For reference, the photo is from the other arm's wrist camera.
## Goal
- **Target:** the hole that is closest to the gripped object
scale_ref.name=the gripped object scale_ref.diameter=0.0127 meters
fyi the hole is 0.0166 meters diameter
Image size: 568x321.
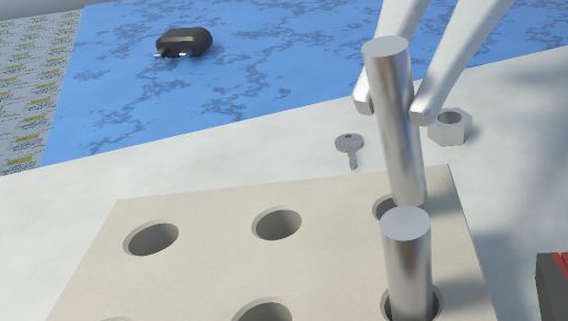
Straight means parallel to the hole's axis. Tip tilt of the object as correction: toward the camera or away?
As correction, the tip should be tilted 3° toward the camera.
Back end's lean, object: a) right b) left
b
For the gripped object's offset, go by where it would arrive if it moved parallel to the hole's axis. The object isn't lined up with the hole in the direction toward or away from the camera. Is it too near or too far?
Too near
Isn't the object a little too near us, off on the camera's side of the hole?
Yes
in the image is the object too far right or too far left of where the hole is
too far right
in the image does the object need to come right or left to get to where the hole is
left
